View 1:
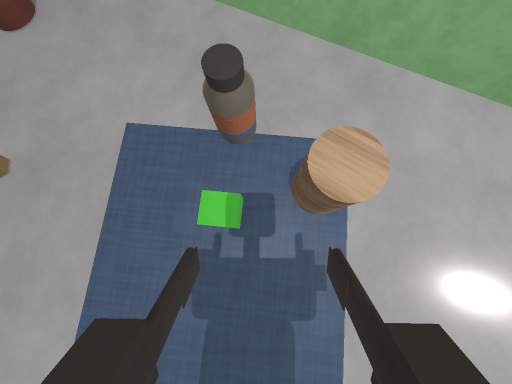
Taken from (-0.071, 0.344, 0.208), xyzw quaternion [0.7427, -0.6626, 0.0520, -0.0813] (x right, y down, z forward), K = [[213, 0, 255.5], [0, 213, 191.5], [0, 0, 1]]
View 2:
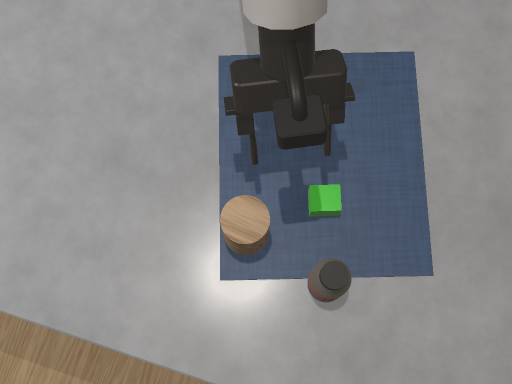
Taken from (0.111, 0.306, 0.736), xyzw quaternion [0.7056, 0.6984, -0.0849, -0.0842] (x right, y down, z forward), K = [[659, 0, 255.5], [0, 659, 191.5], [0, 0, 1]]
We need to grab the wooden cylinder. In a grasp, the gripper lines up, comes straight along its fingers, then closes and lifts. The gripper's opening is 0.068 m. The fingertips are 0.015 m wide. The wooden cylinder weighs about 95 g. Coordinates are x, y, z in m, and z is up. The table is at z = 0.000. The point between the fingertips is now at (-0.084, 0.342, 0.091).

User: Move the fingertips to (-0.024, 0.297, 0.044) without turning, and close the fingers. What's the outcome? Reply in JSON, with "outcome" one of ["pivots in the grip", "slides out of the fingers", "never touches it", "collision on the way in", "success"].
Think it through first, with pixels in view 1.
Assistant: Open fingertips: (284, 180) and (372, 180)
Their height above the table: 0.044 m
Way in: clear.
The fingers overlap it by 0.041 m from their tips.
Width at the pads: 0.050 m
Once gripped, the pads press on it head-on.
Weight: about 95 g
Center of mass: (329, 178)
The pads can hold that.
Answer: {"outcome": "success"}
